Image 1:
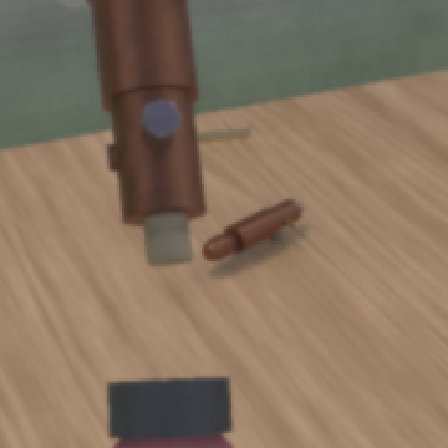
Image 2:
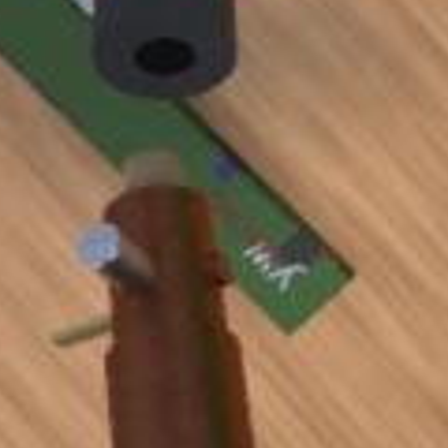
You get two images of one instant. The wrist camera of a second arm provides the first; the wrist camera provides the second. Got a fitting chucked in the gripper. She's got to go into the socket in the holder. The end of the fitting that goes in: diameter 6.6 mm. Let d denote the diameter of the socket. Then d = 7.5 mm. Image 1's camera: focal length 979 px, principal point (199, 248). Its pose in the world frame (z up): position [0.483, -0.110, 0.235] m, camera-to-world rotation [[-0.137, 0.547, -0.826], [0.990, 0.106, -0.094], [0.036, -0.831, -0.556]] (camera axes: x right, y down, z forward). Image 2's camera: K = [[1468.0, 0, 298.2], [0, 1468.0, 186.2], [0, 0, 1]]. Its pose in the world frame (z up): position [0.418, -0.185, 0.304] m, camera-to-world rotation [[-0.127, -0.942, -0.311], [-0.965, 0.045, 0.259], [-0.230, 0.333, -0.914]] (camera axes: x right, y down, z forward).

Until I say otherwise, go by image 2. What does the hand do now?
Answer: Tilt the fitting's rear end 5° left, pivoting on its tip. Shift the fitting 0.0017 m right and 0.0015 m to the far side. Then guide it straight in.
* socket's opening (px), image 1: (168, 379)
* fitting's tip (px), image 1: (170, 262)
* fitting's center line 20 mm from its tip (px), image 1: (153, 126)
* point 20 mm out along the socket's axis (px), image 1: (162, 239)
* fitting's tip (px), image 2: (152, 165)
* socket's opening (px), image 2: (165, 57)
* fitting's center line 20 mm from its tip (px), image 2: (169, 322)
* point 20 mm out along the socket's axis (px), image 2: (167, 199)
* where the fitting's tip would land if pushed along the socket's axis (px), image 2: (150, 49)
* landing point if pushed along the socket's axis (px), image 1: (175, 379)
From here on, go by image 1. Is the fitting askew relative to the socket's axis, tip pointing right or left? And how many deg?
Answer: 4° right
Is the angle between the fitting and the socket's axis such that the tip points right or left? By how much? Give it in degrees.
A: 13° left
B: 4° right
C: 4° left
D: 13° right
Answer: B
